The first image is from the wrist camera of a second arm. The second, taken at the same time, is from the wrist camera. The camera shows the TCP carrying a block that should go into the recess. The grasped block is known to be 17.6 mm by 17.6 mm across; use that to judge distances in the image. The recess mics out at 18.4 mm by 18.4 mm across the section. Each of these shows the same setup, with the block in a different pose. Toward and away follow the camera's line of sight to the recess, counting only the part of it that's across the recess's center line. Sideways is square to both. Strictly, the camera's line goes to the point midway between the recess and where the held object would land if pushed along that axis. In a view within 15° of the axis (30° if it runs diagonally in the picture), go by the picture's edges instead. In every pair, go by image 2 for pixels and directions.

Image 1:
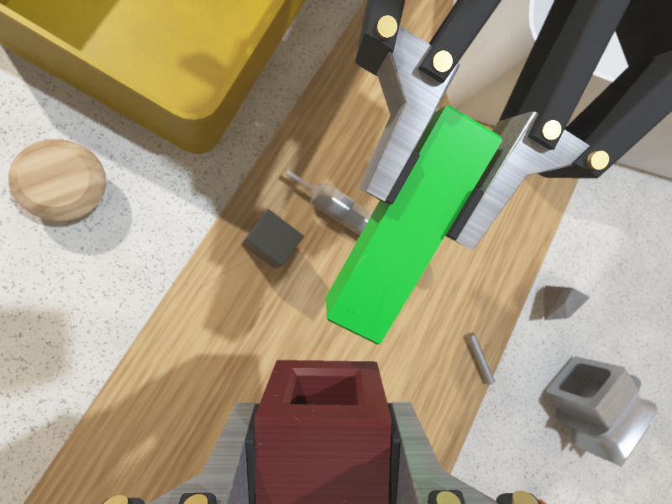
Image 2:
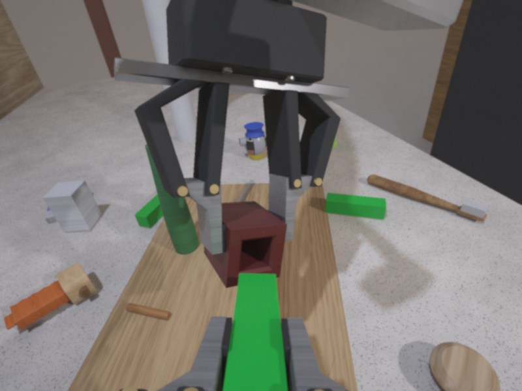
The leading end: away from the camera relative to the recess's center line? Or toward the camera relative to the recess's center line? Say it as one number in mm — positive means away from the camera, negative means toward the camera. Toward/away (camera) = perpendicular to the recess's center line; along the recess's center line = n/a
2.2
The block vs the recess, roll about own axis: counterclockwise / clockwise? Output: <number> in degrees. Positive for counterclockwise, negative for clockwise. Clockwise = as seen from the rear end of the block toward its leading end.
4
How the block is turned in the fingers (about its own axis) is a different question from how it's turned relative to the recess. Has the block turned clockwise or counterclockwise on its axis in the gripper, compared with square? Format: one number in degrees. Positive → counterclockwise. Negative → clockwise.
0
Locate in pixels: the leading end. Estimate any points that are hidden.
(257, 288)

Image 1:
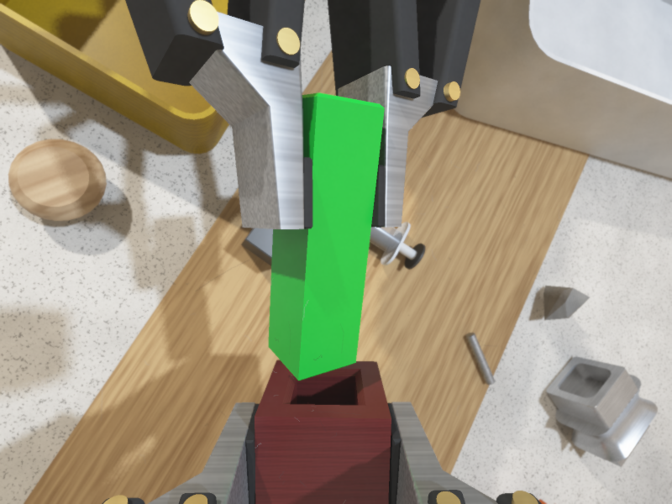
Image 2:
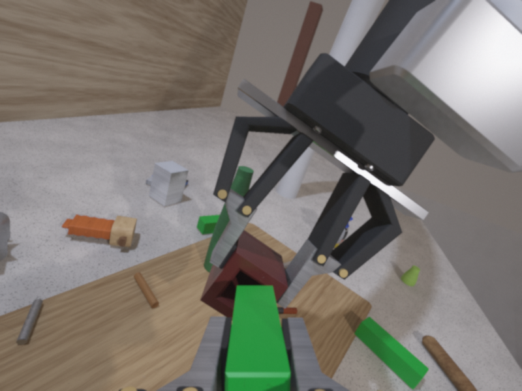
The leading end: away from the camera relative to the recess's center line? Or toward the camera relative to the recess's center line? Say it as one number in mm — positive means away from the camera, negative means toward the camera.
-1.8
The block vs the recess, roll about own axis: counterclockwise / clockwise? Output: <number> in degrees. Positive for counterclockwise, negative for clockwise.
35
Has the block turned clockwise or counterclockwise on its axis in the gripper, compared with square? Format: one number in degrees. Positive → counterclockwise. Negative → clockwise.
0
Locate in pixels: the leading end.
(254, 302)

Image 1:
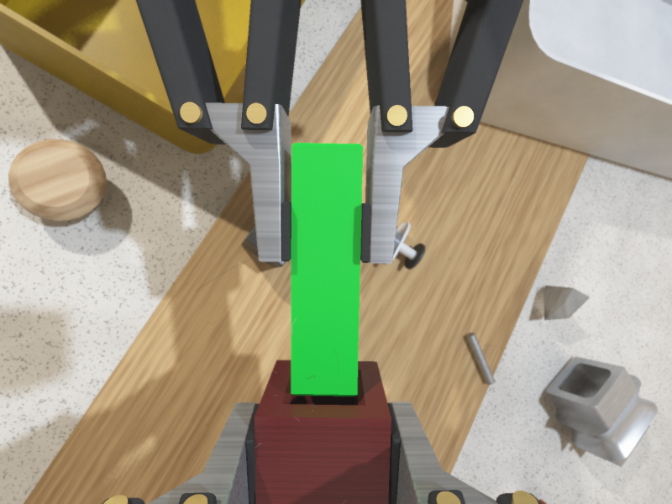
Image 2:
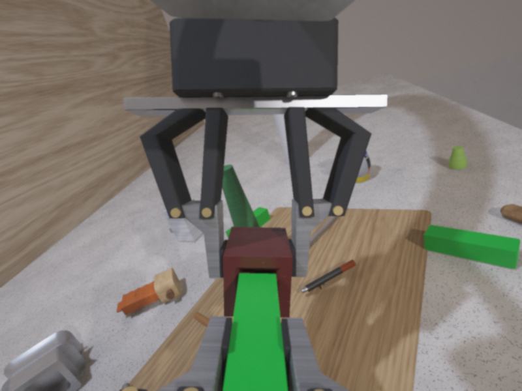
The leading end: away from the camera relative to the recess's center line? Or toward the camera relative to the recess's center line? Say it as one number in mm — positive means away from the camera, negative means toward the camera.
0.0
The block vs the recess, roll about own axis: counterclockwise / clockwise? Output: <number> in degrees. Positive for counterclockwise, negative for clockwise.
0
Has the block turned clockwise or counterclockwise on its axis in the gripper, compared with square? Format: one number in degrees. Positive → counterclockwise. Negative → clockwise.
0
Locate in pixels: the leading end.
(257, 288)

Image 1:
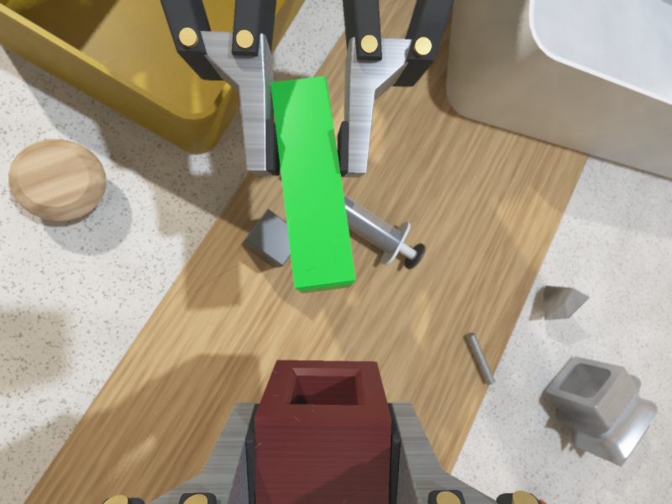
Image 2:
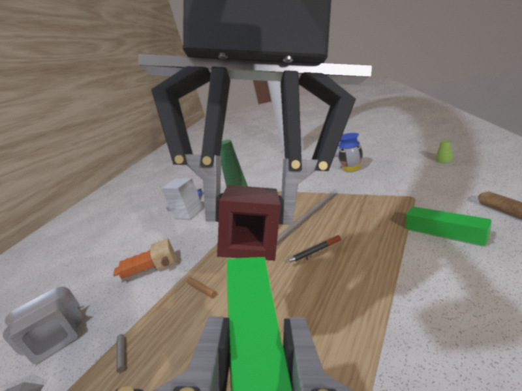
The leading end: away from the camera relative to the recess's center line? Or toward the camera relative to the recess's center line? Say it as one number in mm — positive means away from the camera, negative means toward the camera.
9.8
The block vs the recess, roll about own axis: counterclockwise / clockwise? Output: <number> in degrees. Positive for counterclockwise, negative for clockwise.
2
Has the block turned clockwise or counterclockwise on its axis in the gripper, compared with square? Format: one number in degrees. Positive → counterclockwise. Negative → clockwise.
-3
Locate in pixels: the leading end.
(245, 270)
